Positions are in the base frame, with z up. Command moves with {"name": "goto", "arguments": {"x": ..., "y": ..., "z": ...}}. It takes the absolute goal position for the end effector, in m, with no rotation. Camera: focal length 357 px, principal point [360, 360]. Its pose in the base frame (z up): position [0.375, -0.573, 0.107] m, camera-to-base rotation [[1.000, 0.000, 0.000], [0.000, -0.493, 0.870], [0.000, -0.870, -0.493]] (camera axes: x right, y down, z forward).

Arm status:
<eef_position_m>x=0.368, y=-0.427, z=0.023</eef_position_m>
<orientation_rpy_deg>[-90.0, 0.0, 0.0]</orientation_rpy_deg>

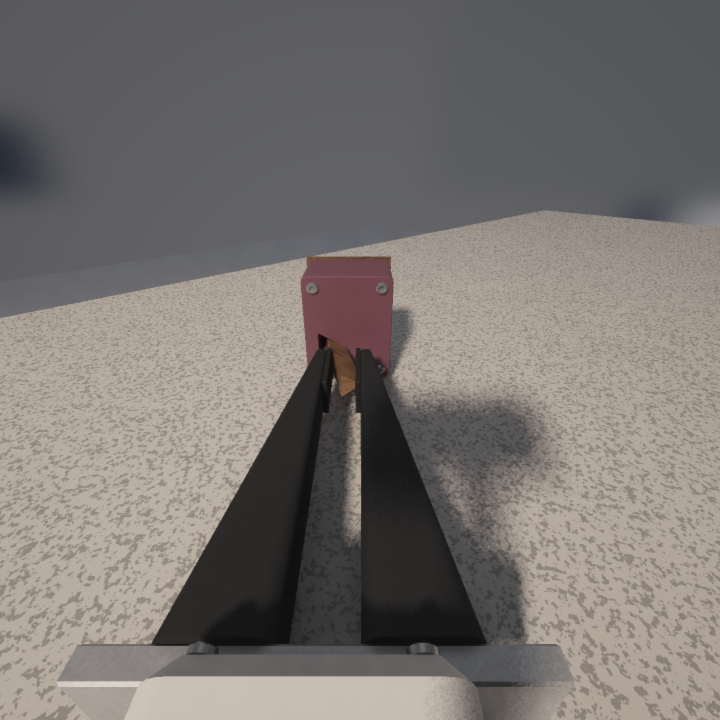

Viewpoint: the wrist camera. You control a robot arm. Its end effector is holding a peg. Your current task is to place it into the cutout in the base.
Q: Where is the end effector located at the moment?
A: x=0.368, y=-0.427, z=0.023

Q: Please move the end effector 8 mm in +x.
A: {"name": "goto", "arguments": {"x": 0.376, "y": -0.427, "z": 0.023}}

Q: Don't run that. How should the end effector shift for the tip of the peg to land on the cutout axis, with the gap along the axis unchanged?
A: {"name": "goto", "arguments": {"x": 0.364, "y": -0.427, "z": 0.023}}

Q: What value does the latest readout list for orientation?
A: [-90.0, 0.0, 0.0]
